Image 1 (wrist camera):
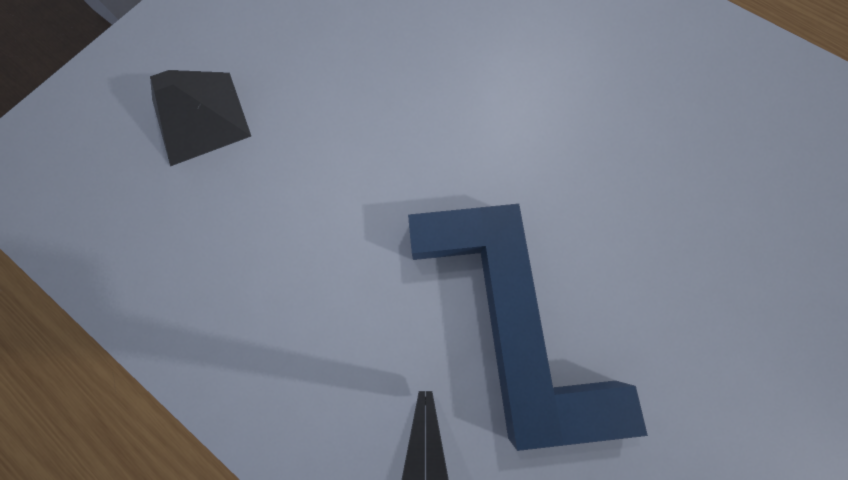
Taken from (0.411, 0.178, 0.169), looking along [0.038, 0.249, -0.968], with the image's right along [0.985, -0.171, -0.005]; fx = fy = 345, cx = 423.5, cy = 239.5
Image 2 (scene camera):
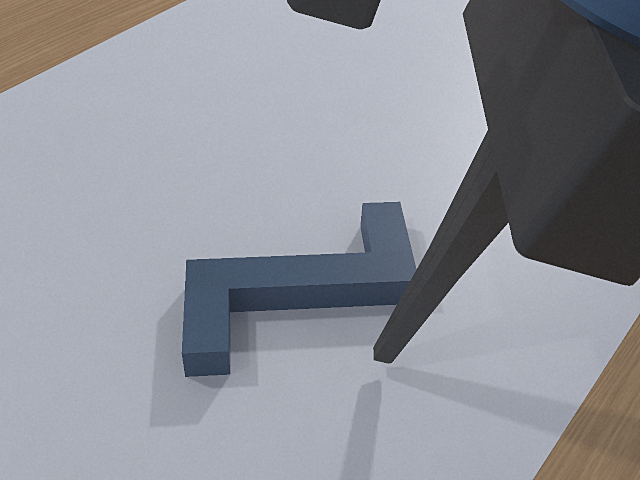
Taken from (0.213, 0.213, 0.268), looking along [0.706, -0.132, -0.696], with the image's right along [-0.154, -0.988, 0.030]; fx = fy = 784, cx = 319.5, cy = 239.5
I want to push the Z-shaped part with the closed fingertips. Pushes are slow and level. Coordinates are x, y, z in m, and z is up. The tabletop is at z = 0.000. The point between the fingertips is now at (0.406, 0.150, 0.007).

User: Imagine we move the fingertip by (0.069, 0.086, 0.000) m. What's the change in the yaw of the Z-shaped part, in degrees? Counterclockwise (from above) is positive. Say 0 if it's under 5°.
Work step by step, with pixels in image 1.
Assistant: The push goes from (425, 398) to (531, 189).
In image 1, it goes mostly up.
The center of mass is at (513, 317).
The push's line passes left of the center of mass.
Pushing up, left of the center of mass, turns it clockwise.
Answer: -28

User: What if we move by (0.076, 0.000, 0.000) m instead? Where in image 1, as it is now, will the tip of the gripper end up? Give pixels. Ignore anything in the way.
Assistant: (594, 366)

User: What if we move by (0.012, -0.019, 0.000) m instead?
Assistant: (462, 440)

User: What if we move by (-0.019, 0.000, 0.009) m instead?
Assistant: (380, 410)
